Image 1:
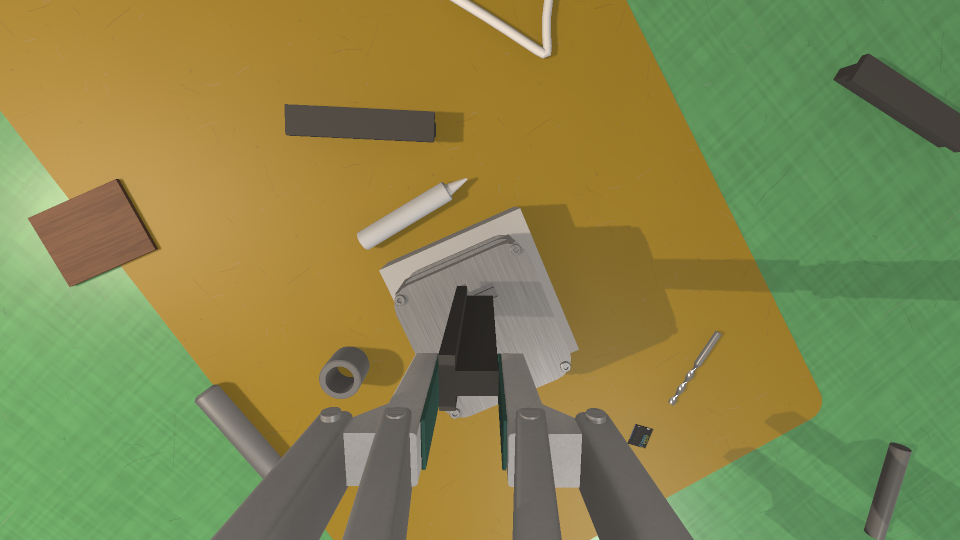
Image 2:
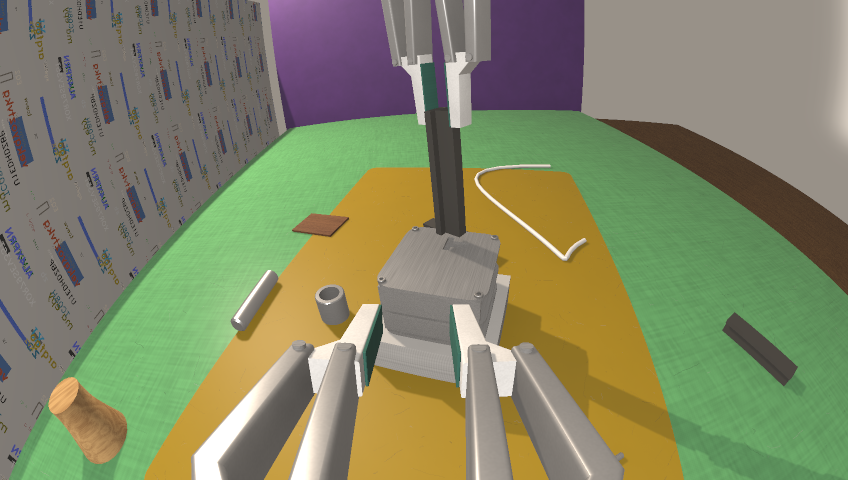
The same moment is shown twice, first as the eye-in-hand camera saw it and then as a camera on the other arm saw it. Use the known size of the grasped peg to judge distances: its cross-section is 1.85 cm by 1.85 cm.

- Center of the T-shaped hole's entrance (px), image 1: (479, 296)
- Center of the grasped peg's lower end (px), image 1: (474, 303)
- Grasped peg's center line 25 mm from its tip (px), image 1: (473, 317)
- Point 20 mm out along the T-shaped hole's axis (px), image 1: (480, 305)
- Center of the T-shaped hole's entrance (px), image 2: (456, 244)
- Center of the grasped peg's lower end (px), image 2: (453, 231)
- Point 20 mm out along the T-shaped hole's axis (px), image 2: (456, 222)
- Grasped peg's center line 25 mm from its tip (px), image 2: (451, 202)
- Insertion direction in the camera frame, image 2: [0.06, 0.85, 0.52]
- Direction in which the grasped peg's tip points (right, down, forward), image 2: [0.10, 0.85, 0.51]
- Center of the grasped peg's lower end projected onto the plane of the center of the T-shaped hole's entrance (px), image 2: (453, 244)
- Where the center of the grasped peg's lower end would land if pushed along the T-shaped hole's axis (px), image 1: (474, 298)

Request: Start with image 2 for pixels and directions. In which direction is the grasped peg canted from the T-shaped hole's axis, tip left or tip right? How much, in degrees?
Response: 2° right

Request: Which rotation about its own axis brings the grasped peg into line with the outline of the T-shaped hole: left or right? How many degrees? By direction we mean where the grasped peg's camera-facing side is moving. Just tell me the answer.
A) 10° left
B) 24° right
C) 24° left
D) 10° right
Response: B

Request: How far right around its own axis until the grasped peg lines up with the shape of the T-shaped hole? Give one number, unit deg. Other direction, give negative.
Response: 24

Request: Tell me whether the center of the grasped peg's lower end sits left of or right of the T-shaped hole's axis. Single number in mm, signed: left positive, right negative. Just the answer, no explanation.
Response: 2.7

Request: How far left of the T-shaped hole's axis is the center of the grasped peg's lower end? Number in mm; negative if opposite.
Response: 2.7

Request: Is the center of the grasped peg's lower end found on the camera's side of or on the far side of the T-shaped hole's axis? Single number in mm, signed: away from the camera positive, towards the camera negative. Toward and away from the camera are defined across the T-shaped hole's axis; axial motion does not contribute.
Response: 0.6
